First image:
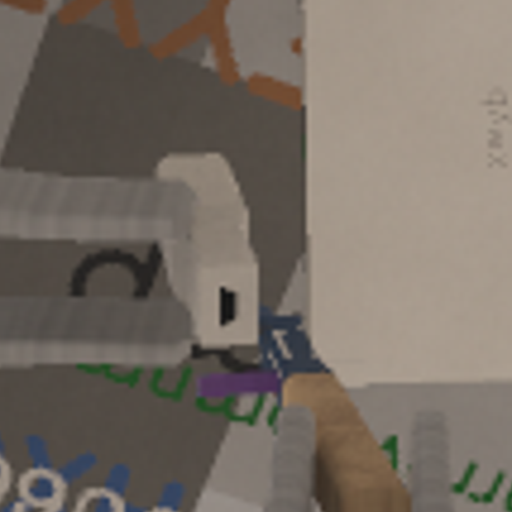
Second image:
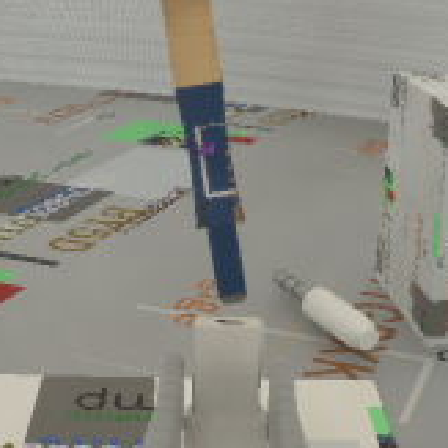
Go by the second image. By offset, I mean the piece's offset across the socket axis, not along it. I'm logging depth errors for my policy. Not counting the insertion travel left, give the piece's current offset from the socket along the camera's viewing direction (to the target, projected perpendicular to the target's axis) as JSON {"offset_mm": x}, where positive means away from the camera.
{"offset_mm": 4.3}
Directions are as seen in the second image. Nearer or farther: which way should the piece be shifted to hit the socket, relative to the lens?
Nearer
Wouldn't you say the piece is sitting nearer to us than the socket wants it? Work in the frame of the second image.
No
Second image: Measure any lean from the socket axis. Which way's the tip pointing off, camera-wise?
Away from the camera.
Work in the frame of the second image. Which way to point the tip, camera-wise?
Toward the camera.
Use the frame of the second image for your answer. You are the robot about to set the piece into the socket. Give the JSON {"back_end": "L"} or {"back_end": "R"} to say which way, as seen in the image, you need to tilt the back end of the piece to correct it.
{"back_end": "R"}
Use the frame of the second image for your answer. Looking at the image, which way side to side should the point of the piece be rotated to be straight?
Left
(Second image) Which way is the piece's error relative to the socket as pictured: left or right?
Right
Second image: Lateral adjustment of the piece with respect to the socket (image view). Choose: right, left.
Left
